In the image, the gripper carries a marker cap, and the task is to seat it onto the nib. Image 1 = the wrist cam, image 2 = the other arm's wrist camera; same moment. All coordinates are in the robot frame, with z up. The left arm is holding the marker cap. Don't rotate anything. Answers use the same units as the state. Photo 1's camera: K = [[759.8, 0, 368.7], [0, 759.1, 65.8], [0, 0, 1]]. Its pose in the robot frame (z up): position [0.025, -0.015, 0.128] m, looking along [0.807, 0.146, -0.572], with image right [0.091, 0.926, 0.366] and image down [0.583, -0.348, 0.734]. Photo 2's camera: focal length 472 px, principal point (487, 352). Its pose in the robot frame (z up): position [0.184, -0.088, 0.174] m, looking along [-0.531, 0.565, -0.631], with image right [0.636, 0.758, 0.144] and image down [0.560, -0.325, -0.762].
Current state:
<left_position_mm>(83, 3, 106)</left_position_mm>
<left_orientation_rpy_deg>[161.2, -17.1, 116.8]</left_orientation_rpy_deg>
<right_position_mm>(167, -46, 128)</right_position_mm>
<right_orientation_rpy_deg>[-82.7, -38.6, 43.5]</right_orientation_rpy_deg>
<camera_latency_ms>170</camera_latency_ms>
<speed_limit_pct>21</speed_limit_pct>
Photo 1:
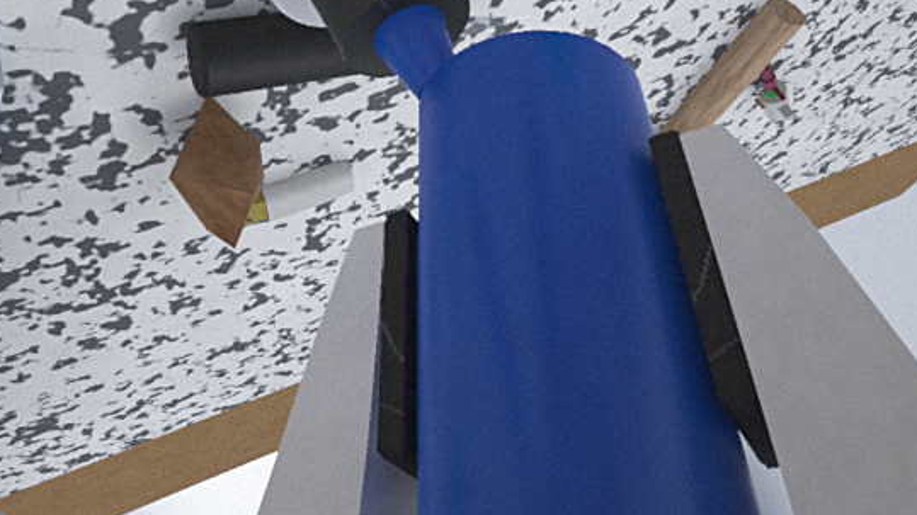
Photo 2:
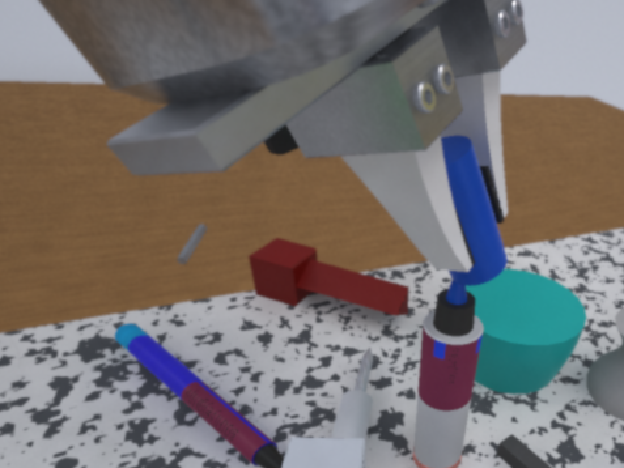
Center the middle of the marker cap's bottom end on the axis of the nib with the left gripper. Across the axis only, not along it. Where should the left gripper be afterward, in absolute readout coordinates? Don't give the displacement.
(81, -4, 106)
